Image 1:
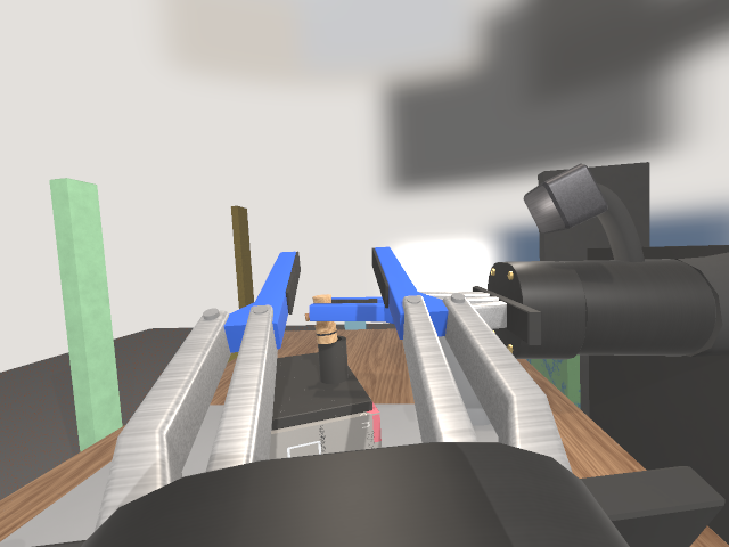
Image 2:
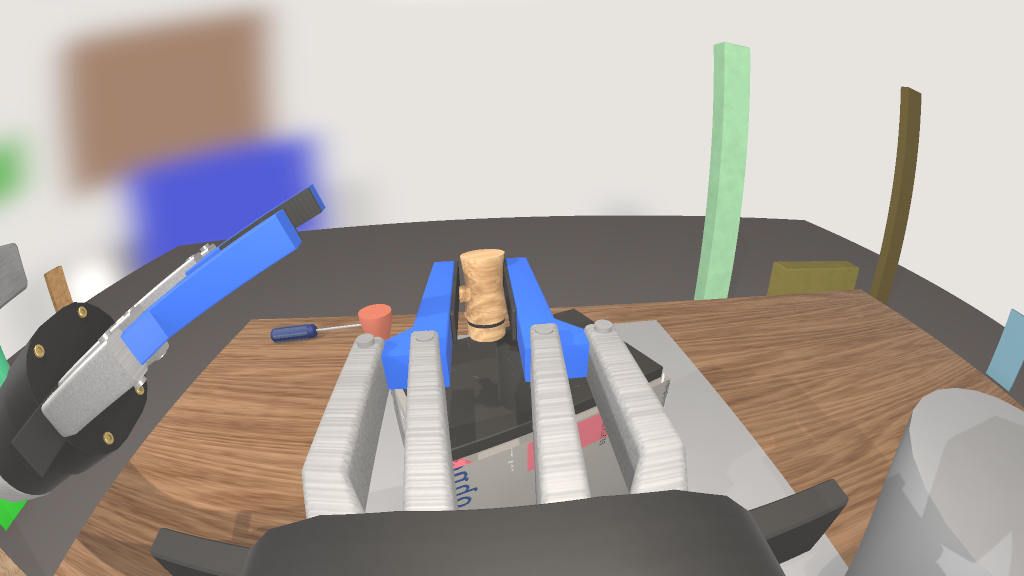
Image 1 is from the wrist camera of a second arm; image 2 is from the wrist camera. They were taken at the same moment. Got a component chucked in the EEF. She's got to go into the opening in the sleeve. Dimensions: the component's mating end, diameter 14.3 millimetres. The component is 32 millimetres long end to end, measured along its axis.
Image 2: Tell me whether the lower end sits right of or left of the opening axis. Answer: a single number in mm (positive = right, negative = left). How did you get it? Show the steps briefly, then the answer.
Lower end at (487, 334), opening at (522, 337)
Gap along the axis ≈ 2.5 mm
Pushed straight in, it lands at (487, 339)
Its miss has a component of 34.9 px left
Scale that way ≈ 2.57 px/mm
Offset = 34.9 / 2.57 = 13.6 mm
Final answer: -13.6
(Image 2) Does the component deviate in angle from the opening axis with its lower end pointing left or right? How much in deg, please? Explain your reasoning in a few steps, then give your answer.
Lower end at (487, 334)
30 mm back along its center line: (482, 259)
If it were straight, that would be at (483, 260)
The difference has a component of 0.8 px left
At about 2.78 px/mm, that's 0.8 / 2.78 = 0.3 mm
Its upper end leans asin(0.3 / 30) = 1° that way, so its lower end points right
Final answer: Right, 1°
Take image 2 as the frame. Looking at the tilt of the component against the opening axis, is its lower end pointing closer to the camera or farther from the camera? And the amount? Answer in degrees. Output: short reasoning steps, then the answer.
Lower end at (487, 334)
30 mm back along its center line: (482, 259)
If it were straight, that would be at (483, 260)
The difference has a component of 1.6 px farther from the camera
At about 0.92 px/mm, that's 1.6 / 0.92 = 1.7 mm
Its upper end leans asin(1.7 / 30) = 3° that way, so its lower end points closer to the camera
Final answer: Closer, 3°
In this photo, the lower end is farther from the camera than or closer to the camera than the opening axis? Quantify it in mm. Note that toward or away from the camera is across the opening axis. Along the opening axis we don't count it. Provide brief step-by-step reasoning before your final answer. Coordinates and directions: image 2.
Image 2: lower end at (487, 334), opening at (522, 337)
Image 1: lower end at (327, 341), opening at (331, 339)
Let g be the gap along the axis, d the offset away from image 2's camera, and s the offset to the right in image 2
s ≈ -13.6 mm
In image 2 it looks 1.4 mm out along the axis: 0.87 g + 0.5 d + 0.02 s = 1.4
In image 1 it looks -3.2 mm across the axis (right is positive): -0.96 d + 0.29 s = -3.2
Solving: g = 2.4 mm, d = -0.8 mm
Final answer: Closer, 0.8 mm
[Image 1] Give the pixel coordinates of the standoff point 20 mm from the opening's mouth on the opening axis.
(330, 312)
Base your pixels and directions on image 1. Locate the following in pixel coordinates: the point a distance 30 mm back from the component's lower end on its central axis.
(322, 298)
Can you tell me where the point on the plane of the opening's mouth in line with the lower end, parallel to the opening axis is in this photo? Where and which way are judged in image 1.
(327, 344)
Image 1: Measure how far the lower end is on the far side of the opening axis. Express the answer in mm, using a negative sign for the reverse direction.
-13.2
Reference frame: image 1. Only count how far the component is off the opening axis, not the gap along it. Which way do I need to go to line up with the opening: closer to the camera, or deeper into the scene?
Deeper into the scene.
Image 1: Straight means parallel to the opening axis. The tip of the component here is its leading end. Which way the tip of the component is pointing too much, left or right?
It points too much to the right.
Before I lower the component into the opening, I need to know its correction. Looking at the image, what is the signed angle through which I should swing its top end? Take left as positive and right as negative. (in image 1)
-3°
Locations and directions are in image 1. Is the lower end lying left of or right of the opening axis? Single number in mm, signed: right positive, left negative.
-3.3
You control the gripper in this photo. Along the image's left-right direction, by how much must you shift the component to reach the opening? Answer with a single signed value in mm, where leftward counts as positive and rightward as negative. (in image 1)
-3.3 mm
